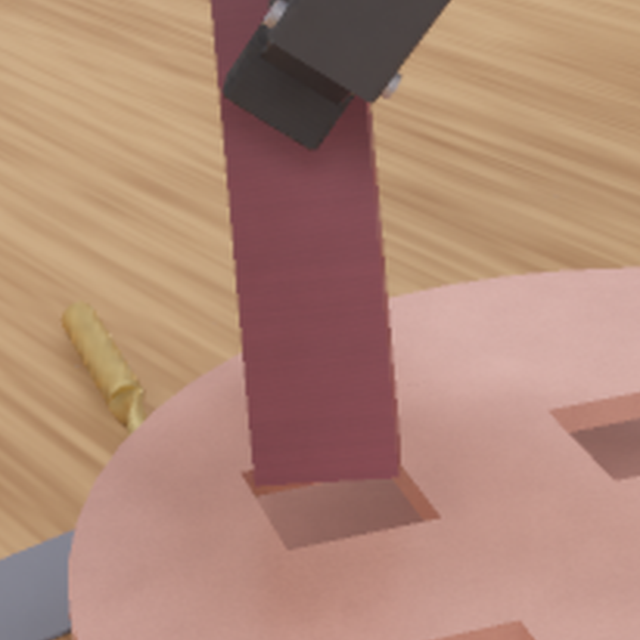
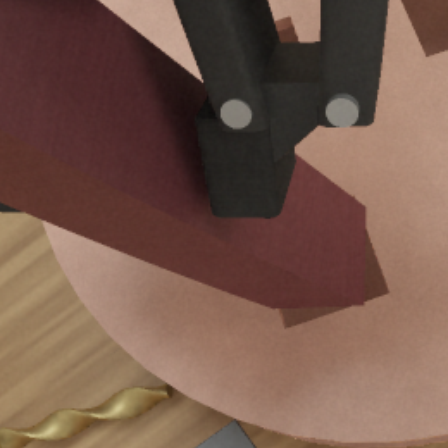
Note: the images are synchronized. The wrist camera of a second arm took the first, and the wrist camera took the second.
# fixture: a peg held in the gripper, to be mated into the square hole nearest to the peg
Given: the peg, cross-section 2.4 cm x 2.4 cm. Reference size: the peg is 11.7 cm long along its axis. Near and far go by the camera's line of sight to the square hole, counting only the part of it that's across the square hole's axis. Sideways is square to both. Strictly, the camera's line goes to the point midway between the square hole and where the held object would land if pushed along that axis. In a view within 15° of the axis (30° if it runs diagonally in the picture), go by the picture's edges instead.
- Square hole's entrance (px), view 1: (338, 494)
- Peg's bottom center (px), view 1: (330, 466)
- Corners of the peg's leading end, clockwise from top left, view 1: (266, 455), (401, 446), (399, 477), (254, 486)
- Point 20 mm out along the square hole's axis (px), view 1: (332, 392)
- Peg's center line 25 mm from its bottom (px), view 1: (317, 322)
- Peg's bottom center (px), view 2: (319, 258)
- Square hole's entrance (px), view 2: (320, 260)
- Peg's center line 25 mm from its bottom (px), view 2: (270, 232)
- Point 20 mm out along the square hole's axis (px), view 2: (309, 236)
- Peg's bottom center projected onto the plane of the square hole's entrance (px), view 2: (322, 265)
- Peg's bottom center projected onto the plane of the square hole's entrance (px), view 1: (331, 496)

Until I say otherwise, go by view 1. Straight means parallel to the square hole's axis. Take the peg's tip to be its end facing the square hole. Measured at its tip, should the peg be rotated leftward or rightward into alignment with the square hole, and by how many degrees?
Leftward, 2°

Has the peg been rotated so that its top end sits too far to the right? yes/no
no

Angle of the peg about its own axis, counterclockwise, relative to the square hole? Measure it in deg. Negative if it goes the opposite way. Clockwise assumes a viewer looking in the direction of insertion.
-21

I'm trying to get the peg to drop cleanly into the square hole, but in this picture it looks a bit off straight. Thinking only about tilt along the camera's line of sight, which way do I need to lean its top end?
Toward the camera

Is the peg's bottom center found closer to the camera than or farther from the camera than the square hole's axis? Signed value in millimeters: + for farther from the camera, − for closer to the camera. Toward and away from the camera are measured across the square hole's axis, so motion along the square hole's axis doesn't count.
-0.5
